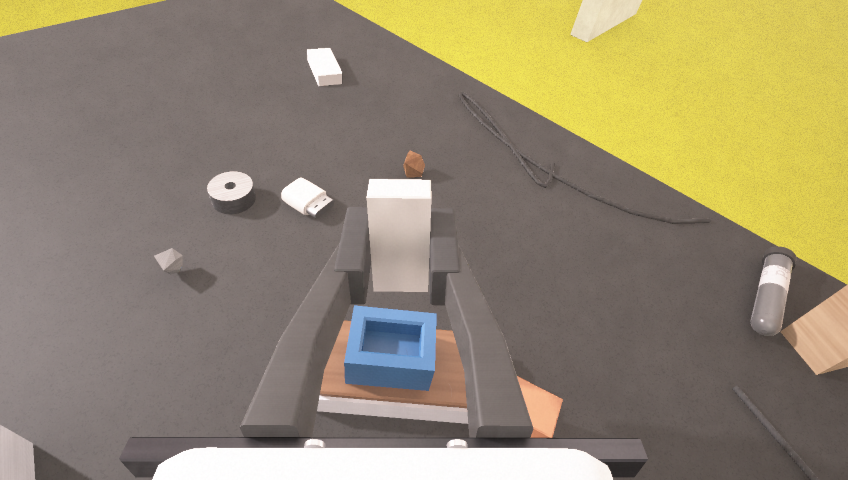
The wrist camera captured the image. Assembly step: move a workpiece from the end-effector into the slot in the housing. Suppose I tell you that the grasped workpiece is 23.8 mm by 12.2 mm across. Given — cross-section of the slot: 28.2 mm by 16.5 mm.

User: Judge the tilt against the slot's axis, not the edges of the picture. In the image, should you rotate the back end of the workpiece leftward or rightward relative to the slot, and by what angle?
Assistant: Rightward, 6°
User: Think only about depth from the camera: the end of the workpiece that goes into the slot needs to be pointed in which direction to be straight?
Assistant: Away from the camera
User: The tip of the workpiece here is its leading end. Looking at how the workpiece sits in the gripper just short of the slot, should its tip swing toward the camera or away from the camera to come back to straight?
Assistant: Its tip should swing 9° away from the camera.
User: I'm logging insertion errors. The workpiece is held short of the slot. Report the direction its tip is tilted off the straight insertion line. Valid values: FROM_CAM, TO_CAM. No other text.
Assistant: TO_CAM
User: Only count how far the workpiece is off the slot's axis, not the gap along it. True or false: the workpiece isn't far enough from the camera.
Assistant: False
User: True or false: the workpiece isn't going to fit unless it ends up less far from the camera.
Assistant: True
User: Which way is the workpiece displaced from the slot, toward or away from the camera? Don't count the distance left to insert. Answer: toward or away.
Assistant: away
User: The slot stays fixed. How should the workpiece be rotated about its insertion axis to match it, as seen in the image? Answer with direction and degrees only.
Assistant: clockwise 2 degrees
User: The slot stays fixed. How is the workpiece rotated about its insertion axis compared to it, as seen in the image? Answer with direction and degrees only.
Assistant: counterclockwise 2 degrees
